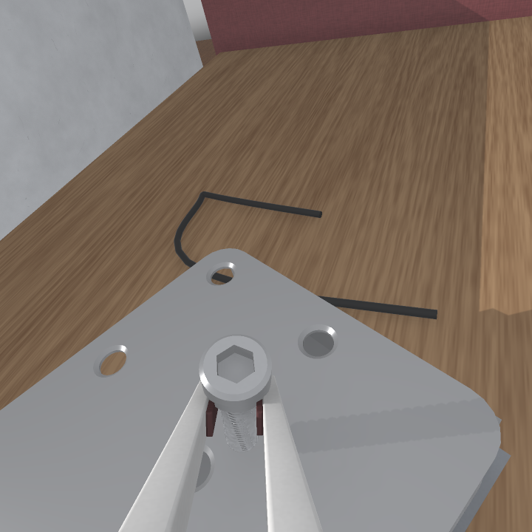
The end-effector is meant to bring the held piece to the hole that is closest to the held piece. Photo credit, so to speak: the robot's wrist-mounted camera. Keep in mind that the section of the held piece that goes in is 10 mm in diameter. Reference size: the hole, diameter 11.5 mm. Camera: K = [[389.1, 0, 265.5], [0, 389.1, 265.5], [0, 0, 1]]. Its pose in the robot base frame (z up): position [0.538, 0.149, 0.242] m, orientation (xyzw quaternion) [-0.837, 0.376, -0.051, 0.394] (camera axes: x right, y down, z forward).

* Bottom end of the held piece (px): [242, 435]
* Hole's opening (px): [191, 467]
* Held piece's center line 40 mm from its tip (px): [236, 374]
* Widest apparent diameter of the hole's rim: 42 px
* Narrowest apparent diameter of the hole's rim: 33 px
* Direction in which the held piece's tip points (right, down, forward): [-0.01, 0.66, 0.75]
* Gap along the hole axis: 8.0 mm
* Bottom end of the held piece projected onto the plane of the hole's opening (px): [248, 445]
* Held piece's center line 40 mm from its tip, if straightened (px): [197, 364]
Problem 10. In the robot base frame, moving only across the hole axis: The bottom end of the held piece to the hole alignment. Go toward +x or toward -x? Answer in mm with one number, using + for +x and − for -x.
-16.6
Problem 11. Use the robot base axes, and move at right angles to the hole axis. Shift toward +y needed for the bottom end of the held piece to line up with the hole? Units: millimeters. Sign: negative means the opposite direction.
8.6
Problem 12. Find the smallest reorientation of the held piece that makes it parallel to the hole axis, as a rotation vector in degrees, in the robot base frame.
[-12, -7, 0]
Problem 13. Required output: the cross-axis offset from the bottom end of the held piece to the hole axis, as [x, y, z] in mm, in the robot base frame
[-16.6, 8.6, 0.0]
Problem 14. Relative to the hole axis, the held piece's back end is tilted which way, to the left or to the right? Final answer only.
Right
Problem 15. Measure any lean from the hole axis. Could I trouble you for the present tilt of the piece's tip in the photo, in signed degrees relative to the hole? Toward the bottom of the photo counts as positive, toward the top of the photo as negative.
-4°
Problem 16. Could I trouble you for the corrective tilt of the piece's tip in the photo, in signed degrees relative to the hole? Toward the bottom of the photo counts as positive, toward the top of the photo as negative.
+4°
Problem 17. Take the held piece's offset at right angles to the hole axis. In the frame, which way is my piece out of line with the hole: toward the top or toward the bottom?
top
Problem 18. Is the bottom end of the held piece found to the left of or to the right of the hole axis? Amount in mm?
Right, 18.0 mm
